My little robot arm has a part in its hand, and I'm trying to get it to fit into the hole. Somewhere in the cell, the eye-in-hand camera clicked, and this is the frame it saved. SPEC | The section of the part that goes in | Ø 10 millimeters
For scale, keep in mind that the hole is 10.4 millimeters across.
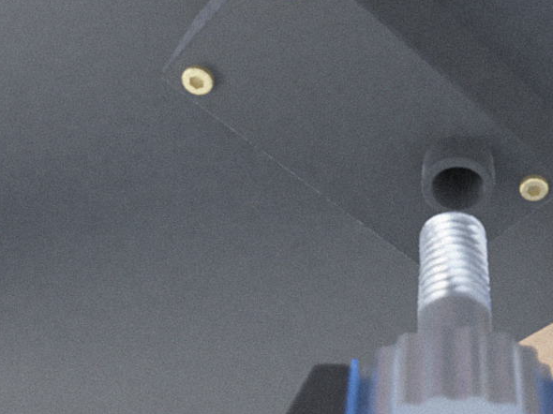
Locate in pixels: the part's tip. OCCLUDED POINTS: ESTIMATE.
(453, 234)
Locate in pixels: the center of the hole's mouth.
(457, 188)
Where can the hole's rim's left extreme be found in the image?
(430, 187)
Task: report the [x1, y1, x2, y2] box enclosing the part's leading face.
[421, 210, 484, 257]
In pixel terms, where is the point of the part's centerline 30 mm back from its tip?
(456, 403)
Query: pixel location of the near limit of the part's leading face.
(453, 210)
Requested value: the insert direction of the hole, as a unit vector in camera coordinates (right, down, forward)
[0.03, -0.60, 0.80]
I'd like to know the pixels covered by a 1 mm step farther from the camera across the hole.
4.1
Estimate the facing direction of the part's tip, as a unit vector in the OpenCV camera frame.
[0.00, -0.63, 0.78]
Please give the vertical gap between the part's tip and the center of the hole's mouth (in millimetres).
31.2 mm
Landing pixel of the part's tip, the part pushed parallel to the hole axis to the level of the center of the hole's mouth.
(456, 121)
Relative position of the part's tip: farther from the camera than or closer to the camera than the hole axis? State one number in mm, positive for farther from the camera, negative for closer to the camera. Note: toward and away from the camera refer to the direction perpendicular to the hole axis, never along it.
-15.1
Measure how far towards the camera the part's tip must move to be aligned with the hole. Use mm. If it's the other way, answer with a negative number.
-15.1
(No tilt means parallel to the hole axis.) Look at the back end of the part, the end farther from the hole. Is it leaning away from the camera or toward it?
Away
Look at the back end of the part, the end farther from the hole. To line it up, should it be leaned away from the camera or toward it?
Toward it
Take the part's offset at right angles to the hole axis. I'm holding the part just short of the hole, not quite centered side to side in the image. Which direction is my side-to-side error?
Leftward.
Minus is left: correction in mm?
0.6 mm
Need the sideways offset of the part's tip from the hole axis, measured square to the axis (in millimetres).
15.1 mm
